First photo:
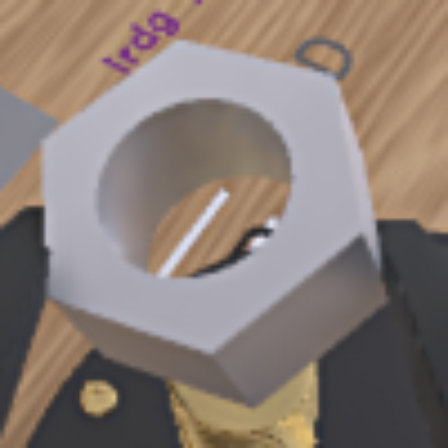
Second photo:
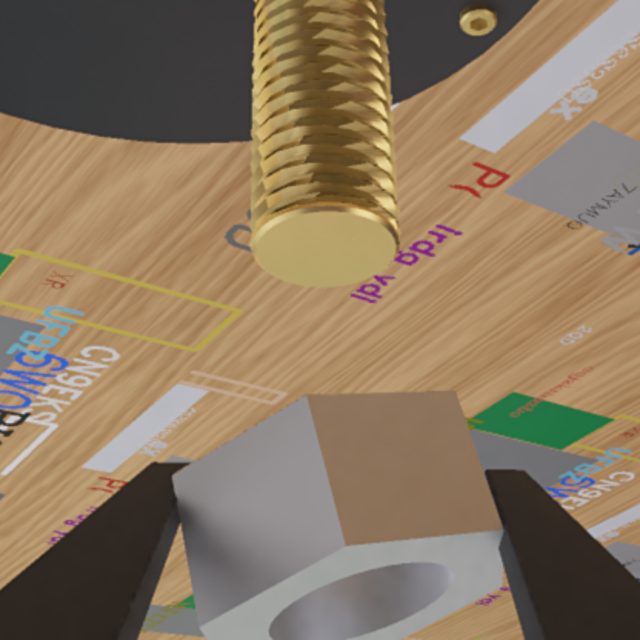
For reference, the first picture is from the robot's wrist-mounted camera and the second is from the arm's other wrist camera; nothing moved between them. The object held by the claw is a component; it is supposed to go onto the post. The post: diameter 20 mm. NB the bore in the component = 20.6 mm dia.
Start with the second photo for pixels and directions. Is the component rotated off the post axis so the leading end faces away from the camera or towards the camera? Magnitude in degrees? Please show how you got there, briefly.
If it were straight, the component would be seen about 67° from end-on
It's seen about 66° from end-on
Its rear end leans 67 - 66 = 1° towards the camera, so its leading end points away from the camera
=> away, 1°

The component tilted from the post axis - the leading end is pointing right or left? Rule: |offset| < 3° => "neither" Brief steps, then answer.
Leading end at (325,464)
10 mm back along its center line: (346,544)
If it were straight, that would be at (327,548)
The difference has a component of 19.2 px right
At about 9.04 px/mm, that's 19.2 / 9.04 = 2.1 mm
Its rear end leans asin(2.1 / 10) = 12° that way, so its leading end points left
=> left

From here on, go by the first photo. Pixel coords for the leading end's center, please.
(235,256)

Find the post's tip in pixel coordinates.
(239,362)

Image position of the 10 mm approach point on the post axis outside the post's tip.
(236,331)

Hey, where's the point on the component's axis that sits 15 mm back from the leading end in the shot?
(198,194)

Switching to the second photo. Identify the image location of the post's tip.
(326,251)

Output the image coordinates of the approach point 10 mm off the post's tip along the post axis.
(328,318)

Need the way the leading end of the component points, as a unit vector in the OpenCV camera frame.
[-0.31, -0.76, 0.57]

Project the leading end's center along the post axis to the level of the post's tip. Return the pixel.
(320,254)

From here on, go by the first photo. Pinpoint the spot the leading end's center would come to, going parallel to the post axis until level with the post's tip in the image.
(245,357)

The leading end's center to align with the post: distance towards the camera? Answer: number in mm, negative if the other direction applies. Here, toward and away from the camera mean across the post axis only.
+0.6
